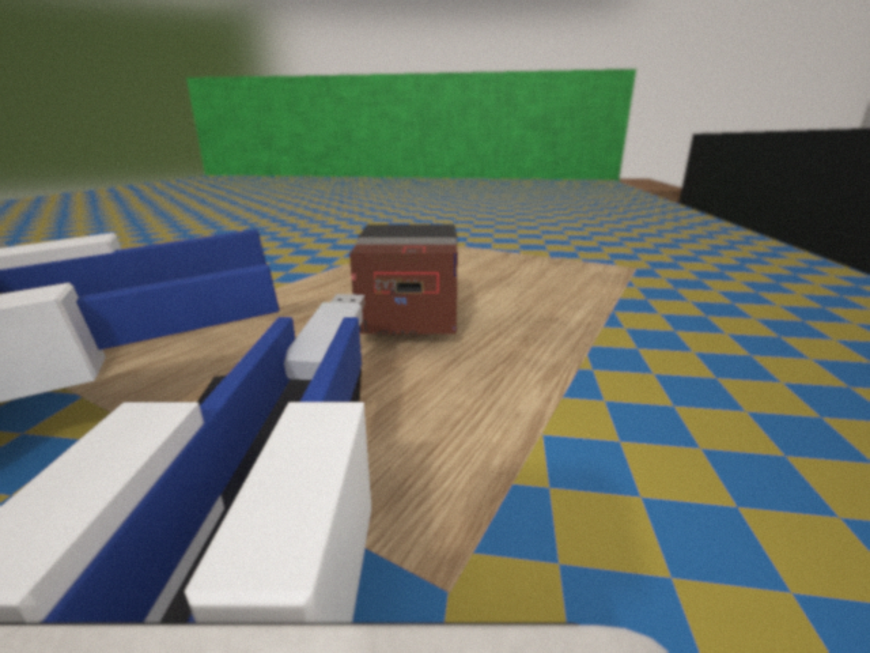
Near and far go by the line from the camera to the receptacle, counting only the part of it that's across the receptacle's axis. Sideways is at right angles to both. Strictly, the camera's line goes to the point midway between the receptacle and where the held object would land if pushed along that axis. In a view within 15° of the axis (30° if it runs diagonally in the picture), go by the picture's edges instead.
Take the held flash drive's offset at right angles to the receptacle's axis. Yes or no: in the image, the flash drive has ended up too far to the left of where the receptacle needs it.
Yes

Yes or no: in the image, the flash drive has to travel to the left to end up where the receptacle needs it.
No

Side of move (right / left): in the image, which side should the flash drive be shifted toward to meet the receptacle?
Right

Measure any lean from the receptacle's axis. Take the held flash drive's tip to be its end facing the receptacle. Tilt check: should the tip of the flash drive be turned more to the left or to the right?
left

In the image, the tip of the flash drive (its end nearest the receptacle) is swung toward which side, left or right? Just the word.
right

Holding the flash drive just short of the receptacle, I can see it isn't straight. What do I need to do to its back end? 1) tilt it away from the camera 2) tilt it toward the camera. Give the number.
2

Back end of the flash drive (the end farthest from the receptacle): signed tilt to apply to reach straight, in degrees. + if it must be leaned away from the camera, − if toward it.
-7°
